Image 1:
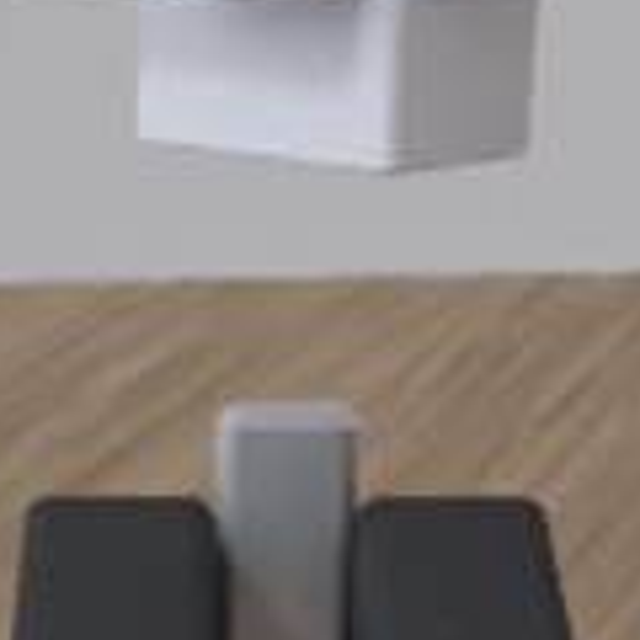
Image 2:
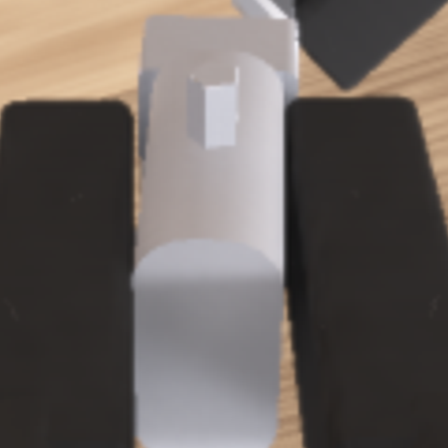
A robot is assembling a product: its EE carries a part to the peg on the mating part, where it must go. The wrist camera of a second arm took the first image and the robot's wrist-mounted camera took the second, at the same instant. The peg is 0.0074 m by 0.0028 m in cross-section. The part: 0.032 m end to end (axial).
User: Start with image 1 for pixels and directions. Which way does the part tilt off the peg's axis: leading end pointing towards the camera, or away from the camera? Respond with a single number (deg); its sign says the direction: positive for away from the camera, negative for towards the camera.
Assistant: -4

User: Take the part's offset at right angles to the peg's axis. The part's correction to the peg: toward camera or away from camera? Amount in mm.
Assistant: Toward camera, 4.1 mm.

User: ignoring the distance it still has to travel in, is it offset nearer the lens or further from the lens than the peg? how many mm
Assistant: further from the lens, 4.1 mm

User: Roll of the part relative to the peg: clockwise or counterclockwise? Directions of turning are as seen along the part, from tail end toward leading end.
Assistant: Clockwise

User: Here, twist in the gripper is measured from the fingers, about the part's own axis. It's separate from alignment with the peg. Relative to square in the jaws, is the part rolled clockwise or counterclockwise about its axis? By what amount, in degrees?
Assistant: 0 degrees

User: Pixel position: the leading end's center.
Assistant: (332, 149)

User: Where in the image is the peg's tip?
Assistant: (287, 407)

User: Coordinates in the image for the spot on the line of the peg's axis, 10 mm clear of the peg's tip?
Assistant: (291, 214)

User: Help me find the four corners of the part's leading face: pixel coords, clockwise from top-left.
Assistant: (131, 142), (283, 125), (535, 155), (389, 177)

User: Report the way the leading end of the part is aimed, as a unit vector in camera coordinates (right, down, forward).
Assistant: [-0.02, 0.94, 0.33]

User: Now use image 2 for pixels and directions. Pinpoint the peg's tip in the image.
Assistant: (265, 20)

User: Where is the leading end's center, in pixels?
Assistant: (219, 104)

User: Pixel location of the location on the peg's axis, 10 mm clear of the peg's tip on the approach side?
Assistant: (272, 77)

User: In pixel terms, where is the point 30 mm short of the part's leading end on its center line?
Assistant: (207, 342)

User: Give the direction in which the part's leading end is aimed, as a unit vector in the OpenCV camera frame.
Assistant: [0.06, -0.61, 0.79]

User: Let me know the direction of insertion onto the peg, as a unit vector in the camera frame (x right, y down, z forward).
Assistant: [-0.01, -0.59, 0.81]

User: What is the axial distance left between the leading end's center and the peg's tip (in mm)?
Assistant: 12.4 mm

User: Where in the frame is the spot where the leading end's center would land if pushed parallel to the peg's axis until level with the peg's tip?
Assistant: (213, 32)

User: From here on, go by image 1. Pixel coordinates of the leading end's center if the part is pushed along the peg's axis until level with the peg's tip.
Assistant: (326, 384)

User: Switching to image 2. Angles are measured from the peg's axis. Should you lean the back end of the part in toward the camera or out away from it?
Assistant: toward

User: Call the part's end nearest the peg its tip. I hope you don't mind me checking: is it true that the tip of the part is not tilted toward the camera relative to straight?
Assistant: No
